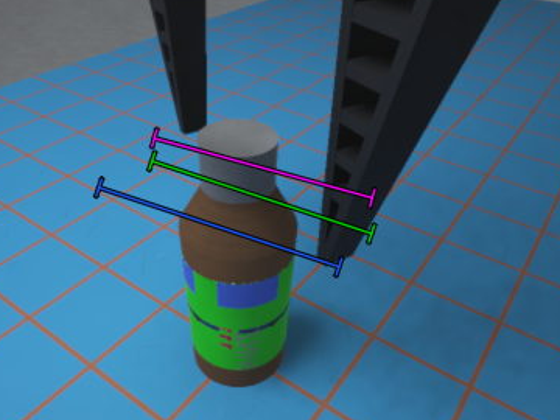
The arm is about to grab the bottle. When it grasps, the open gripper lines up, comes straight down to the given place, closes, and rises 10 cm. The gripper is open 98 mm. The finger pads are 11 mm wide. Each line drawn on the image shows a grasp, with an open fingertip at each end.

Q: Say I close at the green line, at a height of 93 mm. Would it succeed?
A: Yes
